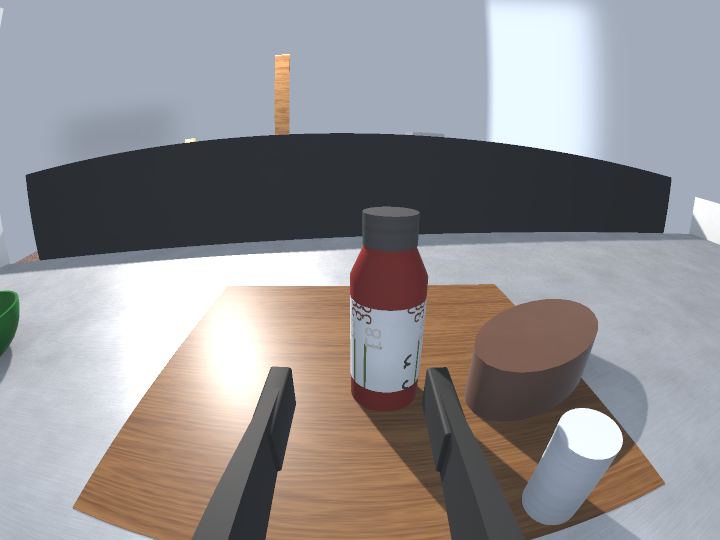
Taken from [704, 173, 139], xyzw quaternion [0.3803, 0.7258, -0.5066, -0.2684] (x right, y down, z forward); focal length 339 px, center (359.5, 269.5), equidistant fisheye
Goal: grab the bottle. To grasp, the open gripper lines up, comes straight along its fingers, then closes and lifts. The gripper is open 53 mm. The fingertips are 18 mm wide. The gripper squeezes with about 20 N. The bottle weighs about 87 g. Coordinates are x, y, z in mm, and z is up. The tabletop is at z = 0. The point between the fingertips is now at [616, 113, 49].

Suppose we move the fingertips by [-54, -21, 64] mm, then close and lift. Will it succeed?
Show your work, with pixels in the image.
Open fingertips: [331, 203] and [439, 205]
Their height above the table: 113 mm
Way in: clear.
The fingers overlap it by 14 mm from their tips.
Width at the pads: 27 mm
Once gripped, the pads press on it head-on.
Weight: about 87 g
Center of mass: [387, 321]
The pads can hold that.
Answer: Yes.
